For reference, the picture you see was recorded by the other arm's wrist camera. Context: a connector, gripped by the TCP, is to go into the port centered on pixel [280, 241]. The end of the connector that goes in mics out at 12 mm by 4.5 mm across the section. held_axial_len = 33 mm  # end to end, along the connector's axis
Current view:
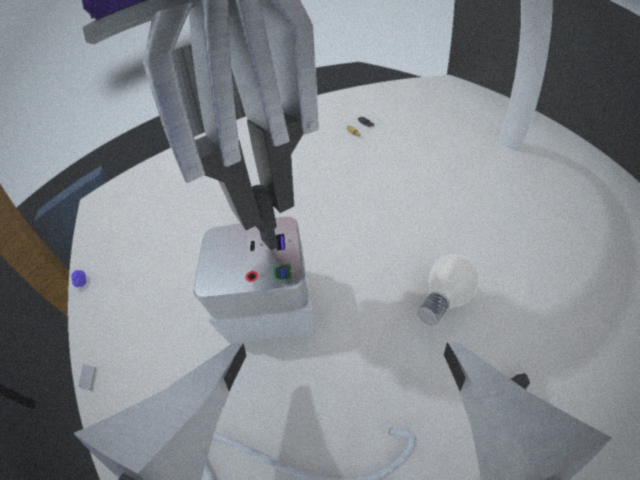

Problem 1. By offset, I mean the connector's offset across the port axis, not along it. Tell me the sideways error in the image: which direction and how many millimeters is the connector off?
Left, 6.2 mm
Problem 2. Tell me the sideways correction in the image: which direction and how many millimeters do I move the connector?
Right, 6.2 mm
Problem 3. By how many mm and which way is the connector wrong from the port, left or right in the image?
6.2 mm left
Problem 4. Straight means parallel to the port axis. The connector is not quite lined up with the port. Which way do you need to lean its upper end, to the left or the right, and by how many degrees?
To the left, 2°
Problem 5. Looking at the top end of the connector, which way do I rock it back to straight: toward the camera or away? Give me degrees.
Toward the camera, 9°
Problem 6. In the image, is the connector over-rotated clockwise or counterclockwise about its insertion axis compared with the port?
counterclockwise
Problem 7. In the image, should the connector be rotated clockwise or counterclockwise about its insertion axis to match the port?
clockwise
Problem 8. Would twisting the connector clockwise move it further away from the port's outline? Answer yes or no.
No
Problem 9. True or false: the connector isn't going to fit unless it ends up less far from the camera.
False
